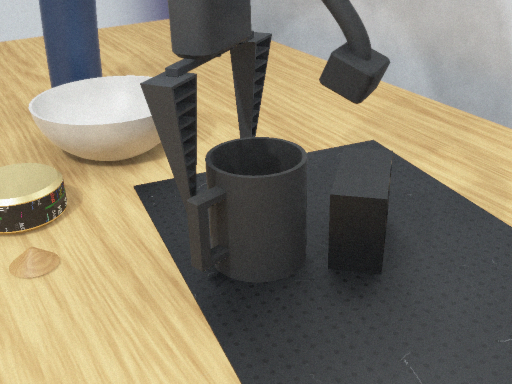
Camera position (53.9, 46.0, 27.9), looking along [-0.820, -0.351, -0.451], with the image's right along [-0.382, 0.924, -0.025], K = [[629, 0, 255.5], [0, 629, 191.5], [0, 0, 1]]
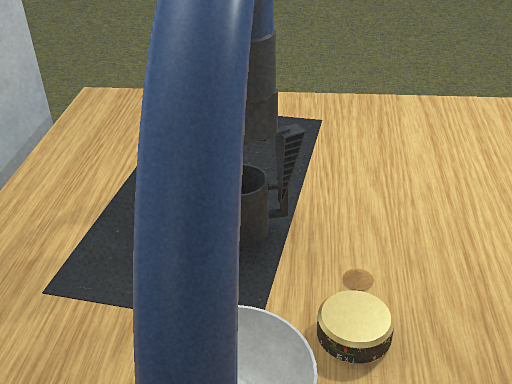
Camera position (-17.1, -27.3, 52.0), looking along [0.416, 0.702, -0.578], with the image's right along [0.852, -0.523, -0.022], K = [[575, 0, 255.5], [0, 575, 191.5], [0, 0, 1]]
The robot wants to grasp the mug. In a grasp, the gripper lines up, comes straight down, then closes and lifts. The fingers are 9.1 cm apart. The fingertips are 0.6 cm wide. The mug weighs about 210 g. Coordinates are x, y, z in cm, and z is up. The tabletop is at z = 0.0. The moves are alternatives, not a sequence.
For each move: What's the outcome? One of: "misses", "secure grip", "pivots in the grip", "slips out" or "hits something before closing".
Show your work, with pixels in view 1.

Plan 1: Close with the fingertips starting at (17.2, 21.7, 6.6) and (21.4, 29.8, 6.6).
Open fingertips: (153, 188) and (225, 233)
Their height above the table: 6.6 cm
Way in: clear.
The fingers overlap it by 1.1 cm from their tips.
Width at the pads: 1.1 cm
Once gripped, the pads press on it head-on.
Weight: about 210 g
Center of mass: (252, 217), 5.9 cm horizontally from the middle of where it's gripped
The pads can hold that.
Answer: secure grip

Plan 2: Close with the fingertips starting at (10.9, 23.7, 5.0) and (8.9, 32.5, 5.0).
Open fingertips: (213, 177) and (320, 182)
Their height above the table: 5.0 cm
Way in: clear.
The fingers overlap it by 3.9 cm from their tips.
They meet a corner or a slope.
That's too steep for friction to hold.
Answer: slips out

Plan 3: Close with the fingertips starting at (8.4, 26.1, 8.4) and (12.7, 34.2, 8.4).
Open fingertips: (250, 133) and (327, 166)
Their height above the table: 8.4 cm
Way in: clear.
The fingers overlap it by 0.5 cm from their tips.
They meet a corner or a slope.
That's too steep for friction to hold.
Answer: slips out

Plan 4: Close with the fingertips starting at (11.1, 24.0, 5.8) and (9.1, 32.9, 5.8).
Open fingertips: (215, 170) and (324, 175)
Their height above the table: 5.8 cm
Way in: clear.
The fingers overlap it by 3.1 cm from their tips.
They meet a corner or a slope.
That's too steep for friction to hold.
Answer: slips out

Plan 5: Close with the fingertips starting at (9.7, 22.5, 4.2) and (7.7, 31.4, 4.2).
Open fingertips: (207, 177) and (311, 183)
Their height above the table: 4.2 cm
Way in: clear.
Between the pads: nothing. They close 1.2 cm to the side of it.
Answer: misses
